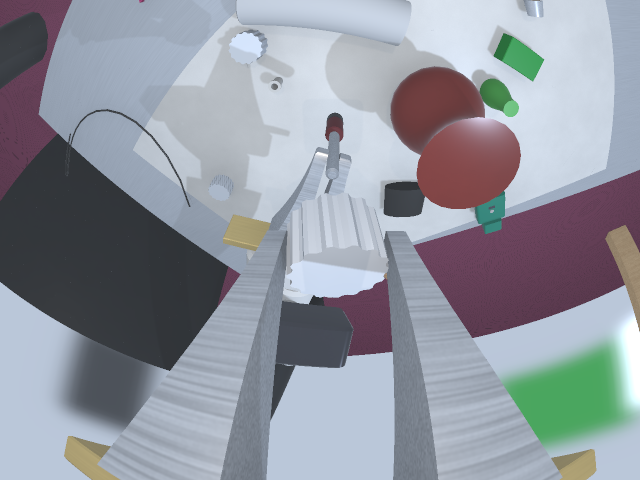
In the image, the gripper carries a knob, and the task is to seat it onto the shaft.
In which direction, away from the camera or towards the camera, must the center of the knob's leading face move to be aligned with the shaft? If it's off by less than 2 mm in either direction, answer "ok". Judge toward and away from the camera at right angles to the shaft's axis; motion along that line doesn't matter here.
ok
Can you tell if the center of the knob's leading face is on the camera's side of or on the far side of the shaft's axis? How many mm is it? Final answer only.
0.6 mm to the far side
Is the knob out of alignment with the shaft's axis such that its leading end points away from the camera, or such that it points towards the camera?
Towards
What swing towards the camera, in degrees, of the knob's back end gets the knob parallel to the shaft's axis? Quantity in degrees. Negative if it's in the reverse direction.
+9
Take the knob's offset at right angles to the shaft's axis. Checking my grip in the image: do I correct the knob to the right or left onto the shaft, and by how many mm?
Left, 1.0 mm
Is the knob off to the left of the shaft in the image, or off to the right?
It's off to the right.
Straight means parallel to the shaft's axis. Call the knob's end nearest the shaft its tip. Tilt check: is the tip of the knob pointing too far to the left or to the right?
left
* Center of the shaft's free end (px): x=332, y=175
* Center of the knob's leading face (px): x=332, y=226
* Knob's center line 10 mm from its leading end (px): x=336, y=252
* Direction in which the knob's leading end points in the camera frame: [-0.07, -0.79, 0.60]
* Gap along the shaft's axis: 31.2 mm
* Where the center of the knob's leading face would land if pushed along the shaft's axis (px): x=334, y=176
